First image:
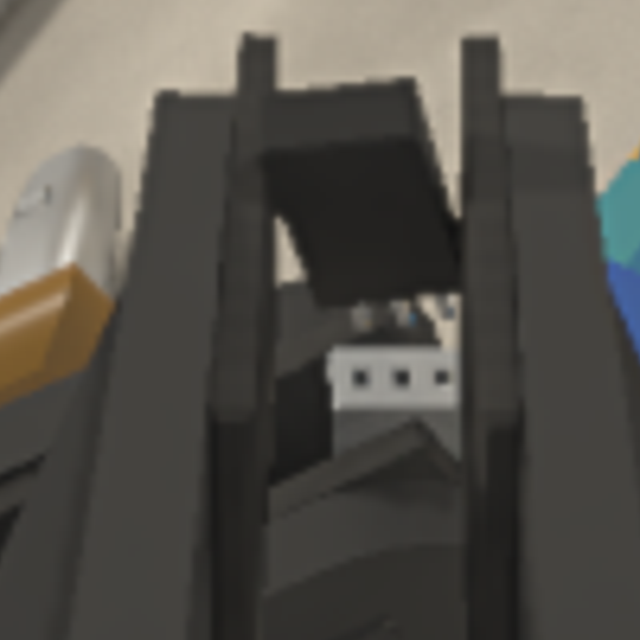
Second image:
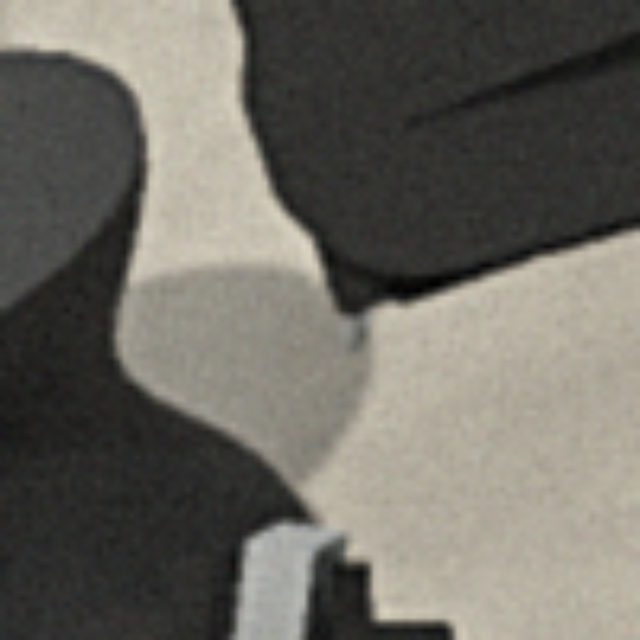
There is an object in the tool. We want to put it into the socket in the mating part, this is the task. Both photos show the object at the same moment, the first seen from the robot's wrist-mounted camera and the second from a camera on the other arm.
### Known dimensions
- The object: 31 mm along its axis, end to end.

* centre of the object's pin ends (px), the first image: (405, 317)
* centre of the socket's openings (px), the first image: (402, 377)
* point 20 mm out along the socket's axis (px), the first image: (406, 218)
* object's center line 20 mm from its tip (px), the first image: (362, 193)
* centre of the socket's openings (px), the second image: (299, 536)
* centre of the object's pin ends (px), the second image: (350, 348)
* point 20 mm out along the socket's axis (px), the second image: (343, 187)
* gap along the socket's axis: 11 mm
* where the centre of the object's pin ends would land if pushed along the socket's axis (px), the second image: (326, 541)
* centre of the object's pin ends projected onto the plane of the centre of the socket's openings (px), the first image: (402, 401)
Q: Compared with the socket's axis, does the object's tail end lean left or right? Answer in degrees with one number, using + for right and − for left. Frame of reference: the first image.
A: -7
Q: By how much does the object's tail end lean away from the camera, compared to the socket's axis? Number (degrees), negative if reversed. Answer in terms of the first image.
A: -8
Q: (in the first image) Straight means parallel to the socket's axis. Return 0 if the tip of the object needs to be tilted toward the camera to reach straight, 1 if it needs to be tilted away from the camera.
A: 0
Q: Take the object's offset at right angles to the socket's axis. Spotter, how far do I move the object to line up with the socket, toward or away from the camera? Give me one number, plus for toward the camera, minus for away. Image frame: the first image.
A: -2 mm
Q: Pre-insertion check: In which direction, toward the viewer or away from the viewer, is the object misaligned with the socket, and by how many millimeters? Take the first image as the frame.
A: Toward the viewer, 2 mm
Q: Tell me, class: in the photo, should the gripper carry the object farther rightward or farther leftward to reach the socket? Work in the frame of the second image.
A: It should carry it farther leftward.
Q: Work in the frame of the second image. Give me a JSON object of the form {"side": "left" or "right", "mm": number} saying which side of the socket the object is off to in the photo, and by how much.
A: {"side": "right", "mm": 2}
